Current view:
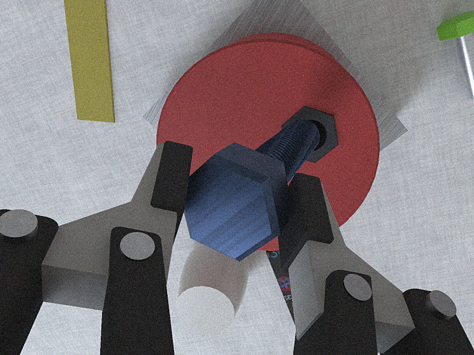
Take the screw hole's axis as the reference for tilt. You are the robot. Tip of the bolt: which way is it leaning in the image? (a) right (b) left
a
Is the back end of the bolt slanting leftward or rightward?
It slants leftward.
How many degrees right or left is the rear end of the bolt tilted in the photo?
12° left.
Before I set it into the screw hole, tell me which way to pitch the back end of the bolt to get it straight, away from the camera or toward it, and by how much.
Away from the camera by 7°
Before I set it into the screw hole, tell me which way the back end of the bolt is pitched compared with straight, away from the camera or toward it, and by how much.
Toward the camera by 7°
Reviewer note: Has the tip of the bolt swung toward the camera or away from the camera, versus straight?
The tip has swung 7° away from the camera.
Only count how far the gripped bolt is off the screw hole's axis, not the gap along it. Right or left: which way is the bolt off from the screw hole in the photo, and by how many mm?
Left, 2.5 mm
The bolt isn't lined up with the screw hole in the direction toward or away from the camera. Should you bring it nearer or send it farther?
Farther
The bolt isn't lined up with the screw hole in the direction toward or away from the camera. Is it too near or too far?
Too near
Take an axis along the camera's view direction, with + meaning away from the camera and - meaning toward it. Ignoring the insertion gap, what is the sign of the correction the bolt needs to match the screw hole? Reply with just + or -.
+
